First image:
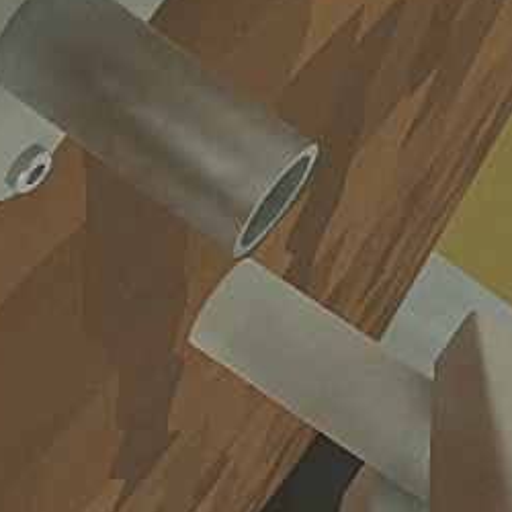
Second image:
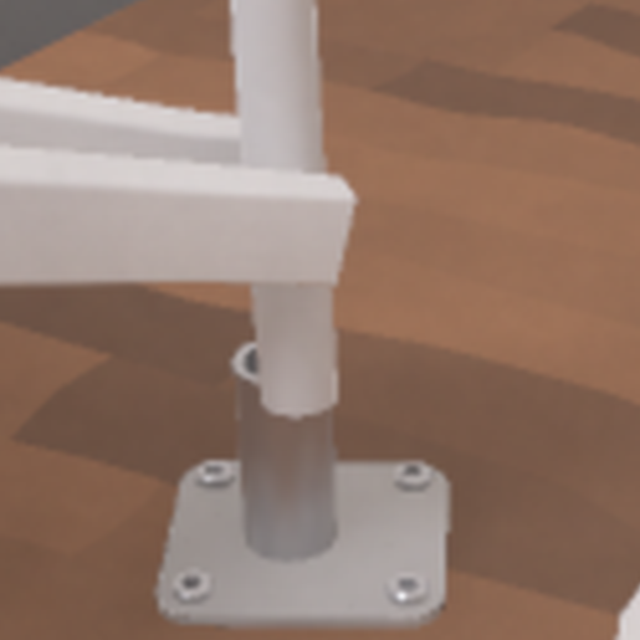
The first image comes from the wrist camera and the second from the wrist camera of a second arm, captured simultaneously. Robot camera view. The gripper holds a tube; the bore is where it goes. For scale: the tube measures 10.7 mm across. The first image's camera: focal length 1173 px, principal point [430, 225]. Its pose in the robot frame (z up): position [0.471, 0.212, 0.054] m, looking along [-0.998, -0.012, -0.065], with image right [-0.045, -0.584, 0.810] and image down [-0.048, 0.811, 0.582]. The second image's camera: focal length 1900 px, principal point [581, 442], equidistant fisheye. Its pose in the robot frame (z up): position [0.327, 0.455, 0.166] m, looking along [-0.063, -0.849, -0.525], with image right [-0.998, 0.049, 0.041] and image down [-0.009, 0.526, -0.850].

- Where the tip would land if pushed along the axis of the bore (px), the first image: [214, 296]
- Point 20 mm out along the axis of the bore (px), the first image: [435, 316]
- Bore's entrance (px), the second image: [282, 360]
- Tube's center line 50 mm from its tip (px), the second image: [276, 49]
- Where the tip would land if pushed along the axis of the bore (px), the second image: [299, 402]

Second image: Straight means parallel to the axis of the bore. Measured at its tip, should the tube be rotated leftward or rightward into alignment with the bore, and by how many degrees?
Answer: Leftward, 2°

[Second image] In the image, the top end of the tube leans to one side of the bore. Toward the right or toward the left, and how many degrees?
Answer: Toward the left, 2°
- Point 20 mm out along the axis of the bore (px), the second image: [277, 233]
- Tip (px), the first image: [220, 300]

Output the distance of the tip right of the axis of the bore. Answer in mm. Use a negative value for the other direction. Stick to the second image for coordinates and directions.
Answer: +2.2

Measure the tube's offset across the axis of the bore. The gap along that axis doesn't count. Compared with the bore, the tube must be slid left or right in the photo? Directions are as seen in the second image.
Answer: Left

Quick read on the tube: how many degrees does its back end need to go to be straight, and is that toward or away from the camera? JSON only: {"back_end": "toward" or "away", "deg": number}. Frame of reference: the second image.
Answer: {"back_end": "toward", "deg": 3}
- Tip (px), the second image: [299, 397]
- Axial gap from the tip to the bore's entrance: 0.8 mm
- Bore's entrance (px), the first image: [275, 201]

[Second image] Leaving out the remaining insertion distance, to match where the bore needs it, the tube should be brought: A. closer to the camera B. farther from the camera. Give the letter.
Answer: B
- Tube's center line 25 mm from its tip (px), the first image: [420, 434]

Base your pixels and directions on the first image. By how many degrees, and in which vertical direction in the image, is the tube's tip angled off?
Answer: 2° down

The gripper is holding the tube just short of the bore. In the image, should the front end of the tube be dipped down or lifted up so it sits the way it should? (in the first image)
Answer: up
